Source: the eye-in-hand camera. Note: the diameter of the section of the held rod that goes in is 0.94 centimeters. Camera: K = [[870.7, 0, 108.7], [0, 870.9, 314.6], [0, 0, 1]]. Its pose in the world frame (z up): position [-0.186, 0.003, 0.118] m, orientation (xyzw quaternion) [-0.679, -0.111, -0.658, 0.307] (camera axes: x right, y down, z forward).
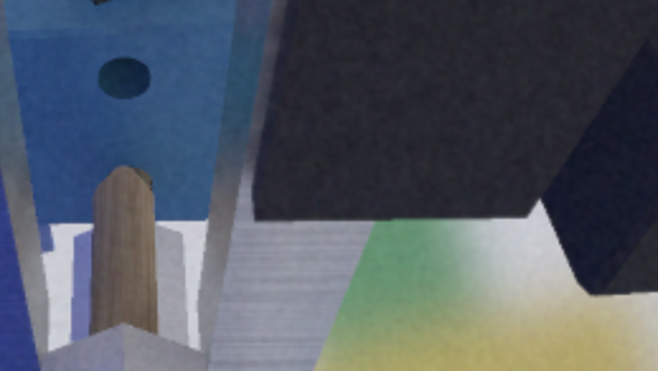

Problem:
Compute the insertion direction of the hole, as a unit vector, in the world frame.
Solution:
[0.00, 0.97, 0.26]
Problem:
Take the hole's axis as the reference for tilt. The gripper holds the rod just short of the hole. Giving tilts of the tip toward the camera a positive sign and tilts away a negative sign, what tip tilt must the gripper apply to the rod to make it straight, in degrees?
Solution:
+7°
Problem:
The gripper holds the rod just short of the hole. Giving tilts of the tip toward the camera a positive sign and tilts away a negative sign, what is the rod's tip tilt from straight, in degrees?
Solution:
-7°
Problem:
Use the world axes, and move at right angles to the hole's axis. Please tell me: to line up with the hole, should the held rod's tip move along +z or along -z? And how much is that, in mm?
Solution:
+z, 0.1 mm
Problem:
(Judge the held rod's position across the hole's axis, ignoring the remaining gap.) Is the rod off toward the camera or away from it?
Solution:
toward
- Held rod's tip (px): (123, 175)
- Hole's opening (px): (124, 78)
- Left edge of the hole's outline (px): (97, 79)
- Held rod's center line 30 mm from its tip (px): (124, 319)
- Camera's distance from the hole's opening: 15.9 cm
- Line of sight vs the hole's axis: 41°
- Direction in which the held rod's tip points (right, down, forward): [0.01, -0.76, 0.65]
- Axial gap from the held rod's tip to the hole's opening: 24.9 mm
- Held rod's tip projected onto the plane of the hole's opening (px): (122, 69)
